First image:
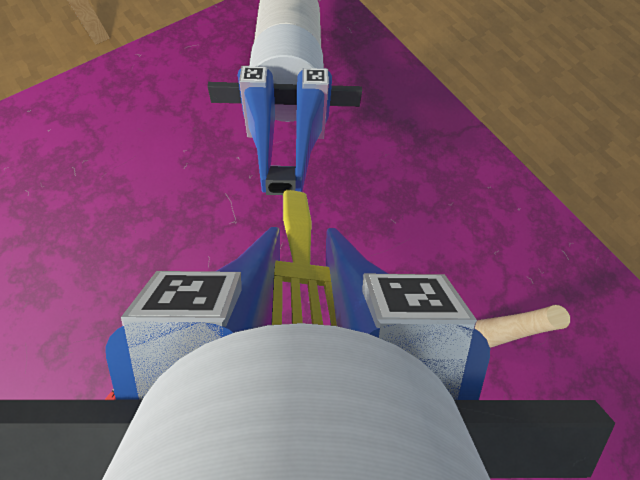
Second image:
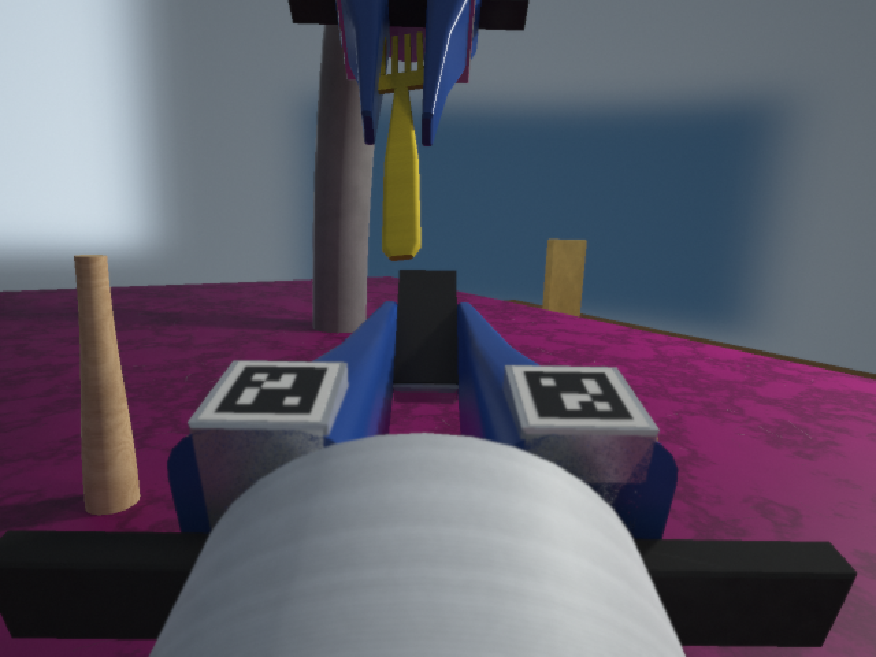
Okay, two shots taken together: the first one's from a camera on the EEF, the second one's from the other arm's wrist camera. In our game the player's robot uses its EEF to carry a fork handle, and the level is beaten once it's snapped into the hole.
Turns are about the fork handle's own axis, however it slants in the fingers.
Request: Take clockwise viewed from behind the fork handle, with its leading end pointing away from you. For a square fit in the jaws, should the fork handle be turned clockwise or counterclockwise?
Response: counterclockwise
